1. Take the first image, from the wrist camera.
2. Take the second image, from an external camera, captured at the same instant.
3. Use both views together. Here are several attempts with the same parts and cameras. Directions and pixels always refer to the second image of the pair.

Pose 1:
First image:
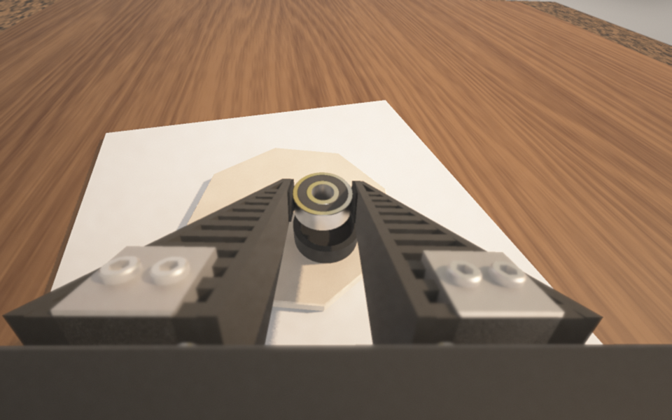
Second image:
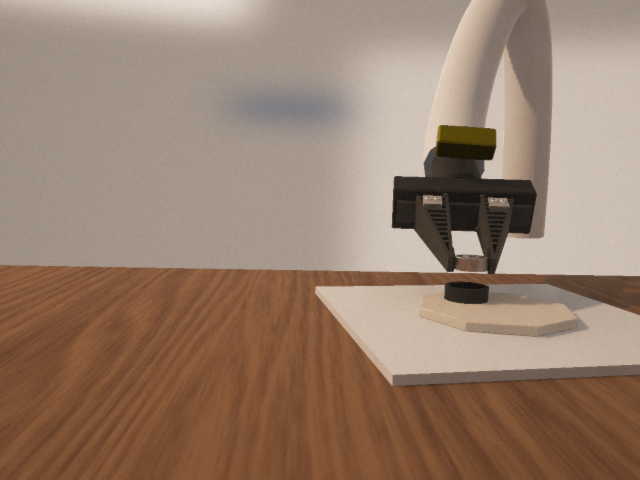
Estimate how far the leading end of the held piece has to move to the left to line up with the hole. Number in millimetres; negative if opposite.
+2.3
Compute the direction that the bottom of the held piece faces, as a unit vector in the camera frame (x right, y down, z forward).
[-0.03, 0.99, 0.12]

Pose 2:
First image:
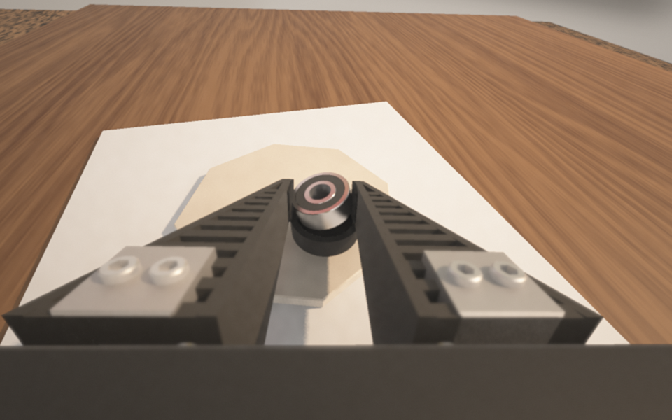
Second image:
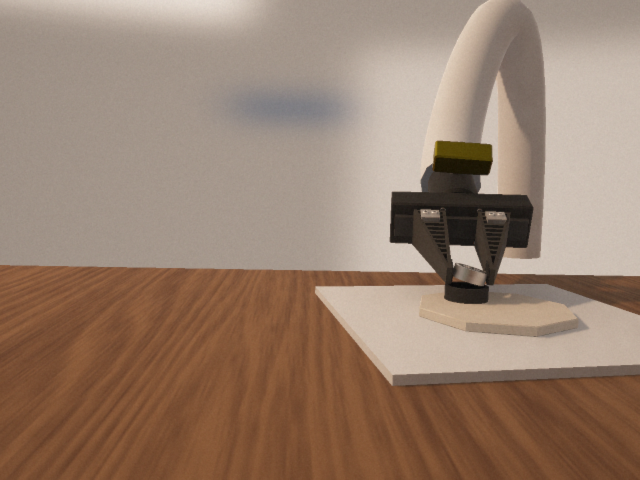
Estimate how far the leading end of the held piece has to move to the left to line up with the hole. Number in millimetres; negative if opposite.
+0.4
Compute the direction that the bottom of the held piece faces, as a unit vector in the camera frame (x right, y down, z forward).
[-0.28, 0.95, 0.13]

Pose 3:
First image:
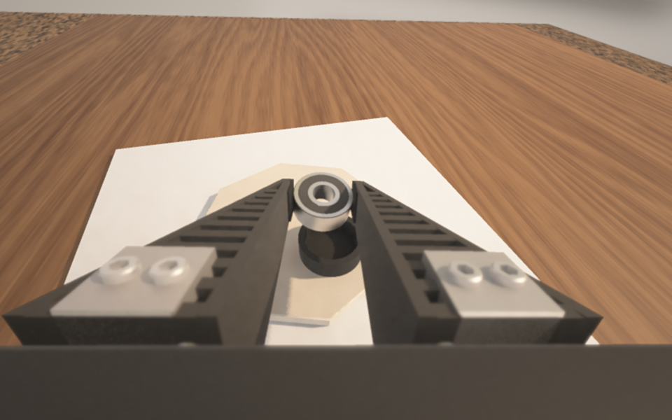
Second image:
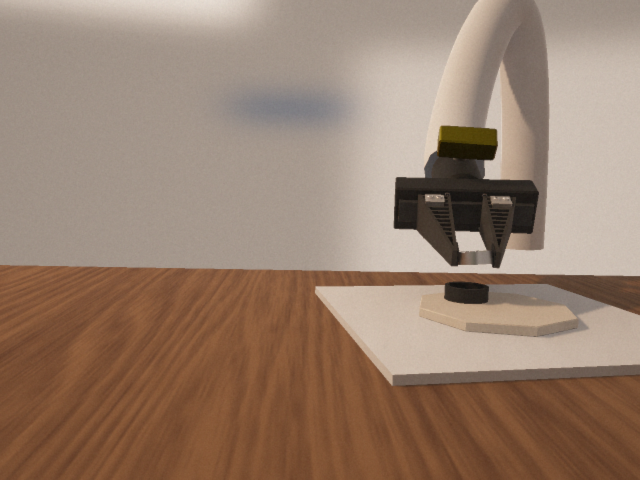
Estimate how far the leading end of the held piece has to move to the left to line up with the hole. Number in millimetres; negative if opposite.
+6.0
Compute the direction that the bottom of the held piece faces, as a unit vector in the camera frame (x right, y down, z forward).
[0.05, 1.00, -0.01]

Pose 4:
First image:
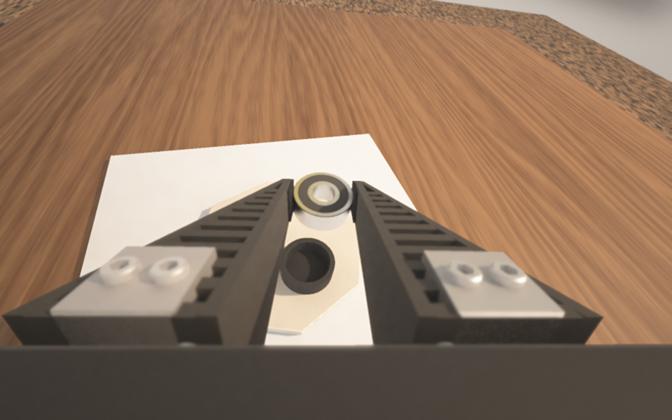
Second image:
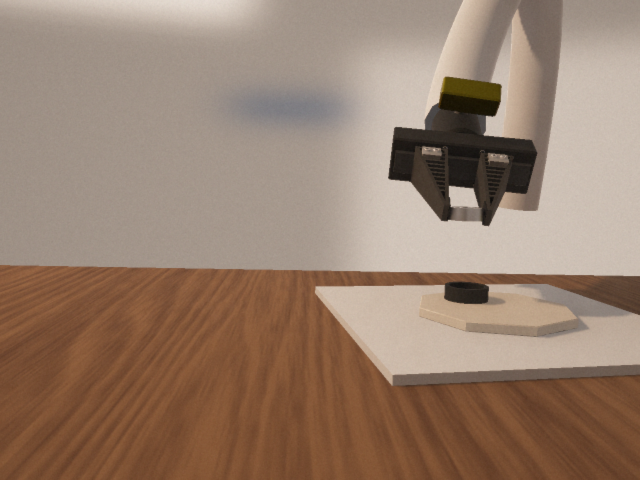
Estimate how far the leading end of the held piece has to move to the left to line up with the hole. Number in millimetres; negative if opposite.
-3.6
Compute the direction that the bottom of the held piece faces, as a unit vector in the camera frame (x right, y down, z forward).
[-0.03, 0.99, 0.11]
